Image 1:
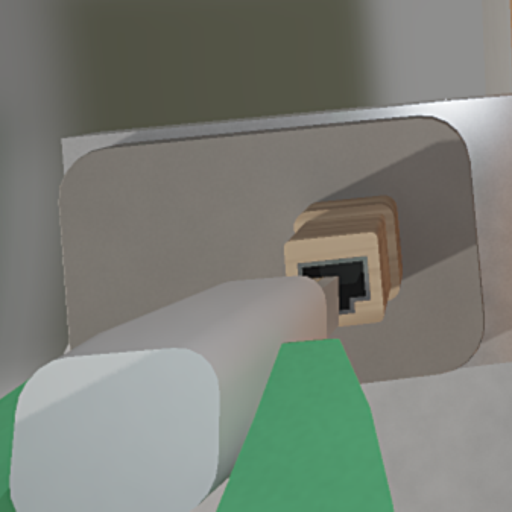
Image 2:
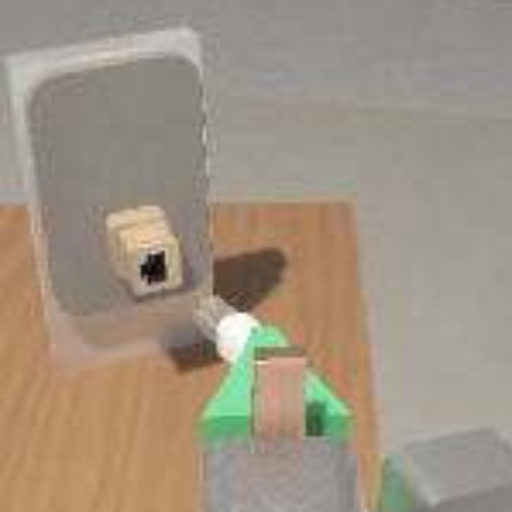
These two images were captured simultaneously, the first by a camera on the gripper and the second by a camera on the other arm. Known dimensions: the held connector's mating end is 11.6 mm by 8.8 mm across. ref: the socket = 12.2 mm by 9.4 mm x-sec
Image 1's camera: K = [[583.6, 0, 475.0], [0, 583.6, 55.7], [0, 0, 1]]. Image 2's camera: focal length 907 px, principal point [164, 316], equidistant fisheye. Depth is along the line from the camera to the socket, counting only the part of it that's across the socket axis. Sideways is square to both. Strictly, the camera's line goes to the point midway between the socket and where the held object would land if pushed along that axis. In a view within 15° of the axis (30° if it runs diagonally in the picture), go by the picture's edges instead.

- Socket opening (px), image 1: [334, 281]
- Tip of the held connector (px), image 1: [298, 303]
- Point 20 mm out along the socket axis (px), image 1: [311, 325]
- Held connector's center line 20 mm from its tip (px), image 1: [251, 338]
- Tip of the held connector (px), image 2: [208, 312]
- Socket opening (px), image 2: [156, 268]
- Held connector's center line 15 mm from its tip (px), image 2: [232, 333]
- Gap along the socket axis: 32.1 mm
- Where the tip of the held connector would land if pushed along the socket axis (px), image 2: [178, 266]
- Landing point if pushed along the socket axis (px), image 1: [338, 239]
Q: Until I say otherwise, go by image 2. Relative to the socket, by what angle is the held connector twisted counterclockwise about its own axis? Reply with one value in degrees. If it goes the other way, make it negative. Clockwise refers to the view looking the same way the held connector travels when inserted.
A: -2
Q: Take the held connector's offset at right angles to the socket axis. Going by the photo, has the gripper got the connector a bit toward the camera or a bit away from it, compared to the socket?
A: A bit away from the camera, 4.7 mm.
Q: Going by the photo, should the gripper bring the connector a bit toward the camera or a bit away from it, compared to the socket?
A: A bit toward the camera, 4.7 mm.
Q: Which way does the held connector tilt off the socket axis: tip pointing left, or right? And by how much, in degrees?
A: Left, 10°
